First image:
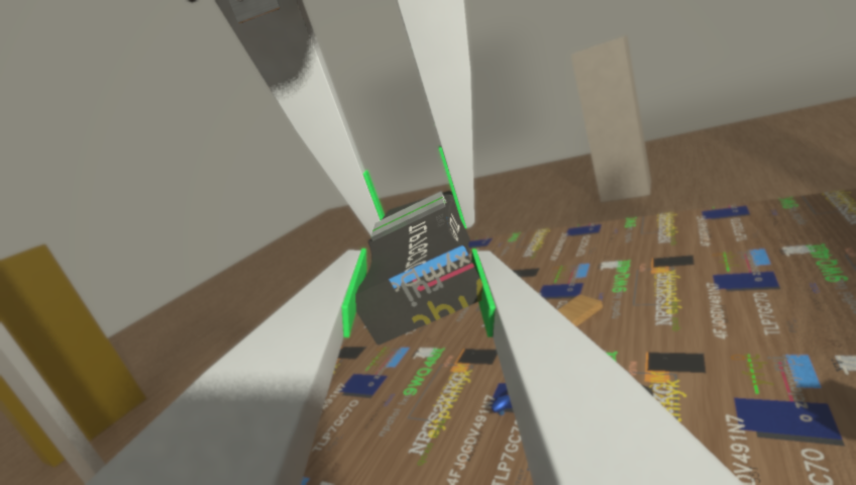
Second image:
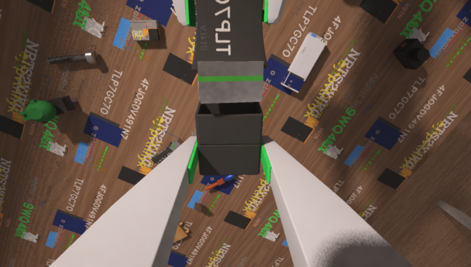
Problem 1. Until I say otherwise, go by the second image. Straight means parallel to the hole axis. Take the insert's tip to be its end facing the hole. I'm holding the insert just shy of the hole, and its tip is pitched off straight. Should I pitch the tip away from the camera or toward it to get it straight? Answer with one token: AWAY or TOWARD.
AWAY
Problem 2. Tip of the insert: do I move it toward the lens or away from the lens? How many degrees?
Away from the lens, 8°
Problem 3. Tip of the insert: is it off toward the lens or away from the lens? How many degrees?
Toward the lens, 8°
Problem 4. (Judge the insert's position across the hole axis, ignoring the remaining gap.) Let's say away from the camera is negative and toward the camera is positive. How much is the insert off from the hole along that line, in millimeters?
+6.2 mm
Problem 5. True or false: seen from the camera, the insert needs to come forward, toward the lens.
False
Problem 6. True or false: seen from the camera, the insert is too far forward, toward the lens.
True
